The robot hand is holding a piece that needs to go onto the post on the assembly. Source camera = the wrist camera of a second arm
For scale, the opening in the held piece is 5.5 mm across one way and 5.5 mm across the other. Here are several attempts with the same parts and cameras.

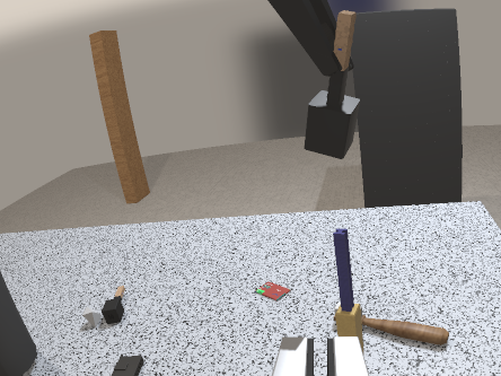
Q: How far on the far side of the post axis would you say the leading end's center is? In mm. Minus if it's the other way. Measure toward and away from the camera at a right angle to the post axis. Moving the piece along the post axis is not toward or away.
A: 3
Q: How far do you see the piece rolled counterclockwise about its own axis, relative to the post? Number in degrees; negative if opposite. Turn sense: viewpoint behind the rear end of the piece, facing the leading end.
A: 2
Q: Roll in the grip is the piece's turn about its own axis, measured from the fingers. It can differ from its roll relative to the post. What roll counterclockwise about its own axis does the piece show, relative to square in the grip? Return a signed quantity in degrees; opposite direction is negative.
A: 5
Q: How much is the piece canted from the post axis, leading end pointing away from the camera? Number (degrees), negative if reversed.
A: 17
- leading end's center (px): [329, 145]
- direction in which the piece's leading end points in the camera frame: [-0.11, 0.75, 0.66]

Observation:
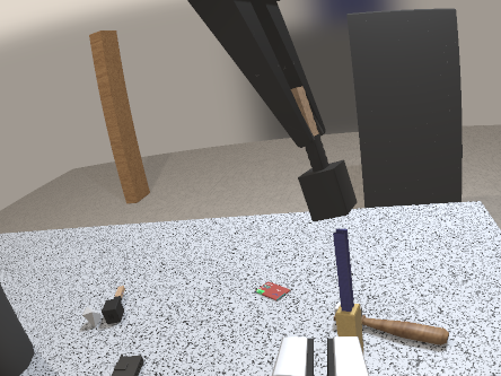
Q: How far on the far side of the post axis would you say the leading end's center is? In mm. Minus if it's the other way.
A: 1
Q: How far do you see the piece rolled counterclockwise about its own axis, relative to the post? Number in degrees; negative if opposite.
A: 1
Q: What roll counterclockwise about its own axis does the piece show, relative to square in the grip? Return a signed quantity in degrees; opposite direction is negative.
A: 0
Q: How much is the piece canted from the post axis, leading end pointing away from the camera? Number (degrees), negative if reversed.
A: -8
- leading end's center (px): [335, 211]
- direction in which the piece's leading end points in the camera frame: [0.31, 0.91, 0.27]

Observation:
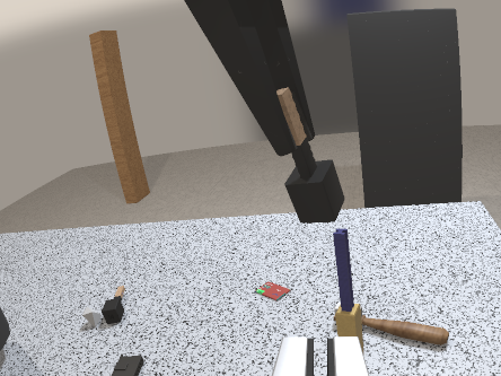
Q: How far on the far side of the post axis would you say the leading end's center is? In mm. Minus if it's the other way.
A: 0
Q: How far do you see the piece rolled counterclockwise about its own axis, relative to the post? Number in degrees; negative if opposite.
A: 0
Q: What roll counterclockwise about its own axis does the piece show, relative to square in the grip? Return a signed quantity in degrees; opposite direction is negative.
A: -1
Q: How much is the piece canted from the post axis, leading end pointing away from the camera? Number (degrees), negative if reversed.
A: 12
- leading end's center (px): [322, 210]
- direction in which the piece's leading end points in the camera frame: [0.29, 0.77, 0.57]

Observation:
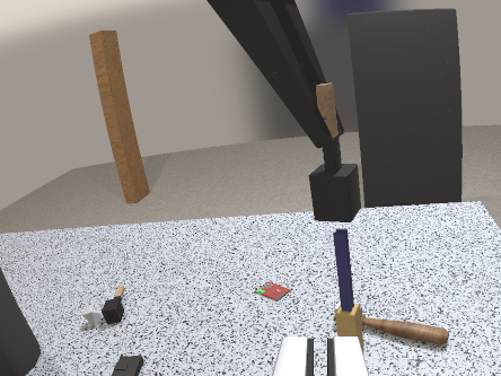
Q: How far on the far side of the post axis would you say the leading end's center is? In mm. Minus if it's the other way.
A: 0
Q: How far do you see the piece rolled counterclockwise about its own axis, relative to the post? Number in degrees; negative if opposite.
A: 0
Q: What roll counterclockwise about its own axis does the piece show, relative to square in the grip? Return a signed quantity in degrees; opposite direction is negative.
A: 0
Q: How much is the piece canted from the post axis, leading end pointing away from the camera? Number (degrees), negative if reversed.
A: 0
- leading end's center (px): [338, 213]
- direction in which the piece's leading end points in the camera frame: [0.11, 0.91, 0.41]

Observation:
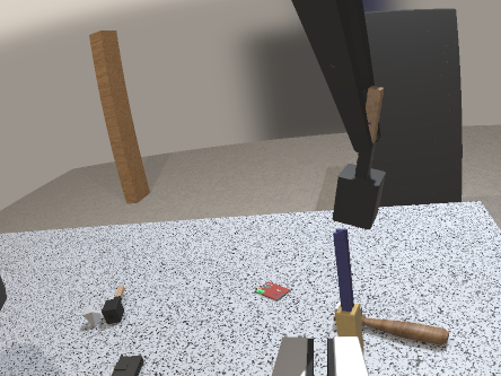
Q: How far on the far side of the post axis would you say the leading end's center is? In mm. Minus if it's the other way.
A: -3
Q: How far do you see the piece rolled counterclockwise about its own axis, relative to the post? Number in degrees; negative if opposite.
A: 2
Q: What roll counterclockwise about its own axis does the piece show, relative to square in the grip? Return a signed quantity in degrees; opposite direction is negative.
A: 2
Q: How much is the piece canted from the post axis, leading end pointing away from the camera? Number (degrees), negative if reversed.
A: 5
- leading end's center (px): [355, 216]
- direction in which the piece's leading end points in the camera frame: [-0.11, 0.86, 0.49]

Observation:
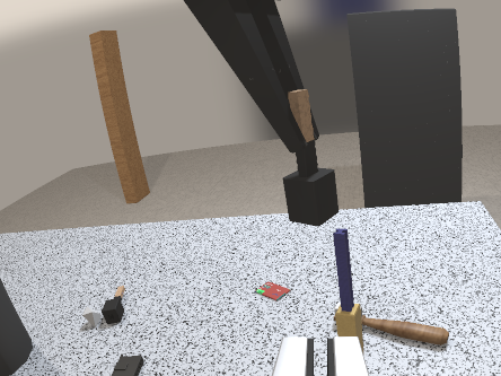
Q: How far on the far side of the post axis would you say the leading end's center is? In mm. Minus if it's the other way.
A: 4
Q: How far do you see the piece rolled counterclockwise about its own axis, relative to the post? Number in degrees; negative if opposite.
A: -14
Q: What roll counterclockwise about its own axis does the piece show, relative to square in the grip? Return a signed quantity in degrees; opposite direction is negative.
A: -14
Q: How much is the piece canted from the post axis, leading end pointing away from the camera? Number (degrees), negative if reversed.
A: 0
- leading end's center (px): [314, 216]
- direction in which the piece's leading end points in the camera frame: [0.11, 0.91, 0.41]

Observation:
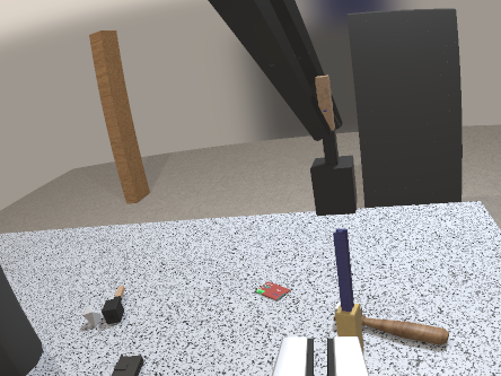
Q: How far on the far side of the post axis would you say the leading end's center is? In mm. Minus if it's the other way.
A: 0
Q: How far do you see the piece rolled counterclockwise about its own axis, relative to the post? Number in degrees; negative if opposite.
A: 14
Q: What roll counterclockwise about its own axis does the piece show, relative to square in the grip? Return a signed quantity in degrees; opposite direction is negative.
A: 14
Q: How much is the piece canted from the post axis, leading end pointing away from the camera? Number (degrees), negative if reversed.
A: 1
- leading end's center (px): [337, 206]
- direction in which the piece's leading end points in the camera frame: [0.12, 0.90, 0.42]

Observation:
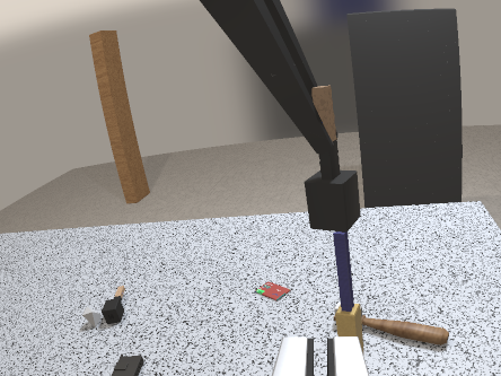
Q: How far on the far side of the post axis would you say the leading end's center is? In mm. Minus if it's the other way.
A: -8
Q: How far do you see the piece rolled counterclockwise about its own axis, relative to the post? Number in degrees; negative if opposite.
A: -4
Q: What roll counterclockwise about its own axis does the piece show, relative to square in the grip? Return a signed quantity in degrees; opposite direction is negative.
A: -15
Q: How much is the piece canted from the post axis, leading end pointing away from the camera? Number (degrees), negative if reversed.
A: -1
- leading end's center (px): [335, 222]
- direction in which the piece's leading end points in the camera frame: [0.11, 0.91, 0.39]
